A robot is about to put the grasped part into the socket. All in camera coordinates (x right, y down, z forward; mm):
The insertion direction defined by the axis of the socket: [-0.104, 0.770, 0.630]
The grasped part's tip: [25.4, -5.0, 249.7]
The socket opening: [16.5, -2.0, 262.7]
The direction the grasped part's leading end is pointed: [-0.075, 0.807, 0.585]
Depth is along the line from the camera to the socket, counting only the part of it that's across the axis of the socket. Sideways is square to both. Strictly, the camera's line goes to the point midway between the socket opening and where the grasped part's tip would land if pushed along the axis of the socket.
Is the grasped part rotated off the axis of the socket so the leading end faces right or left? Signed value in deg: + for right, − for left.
2.3
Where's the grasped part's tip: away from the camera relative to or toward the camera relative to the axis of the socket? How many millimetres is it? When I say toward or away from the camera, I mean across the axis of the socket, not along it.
Toward, 6.6 mm
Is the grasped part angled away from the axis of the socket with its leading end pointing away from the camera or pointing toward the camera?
Toward
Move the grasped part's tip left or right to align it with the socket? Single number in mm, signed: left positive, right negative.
9.1
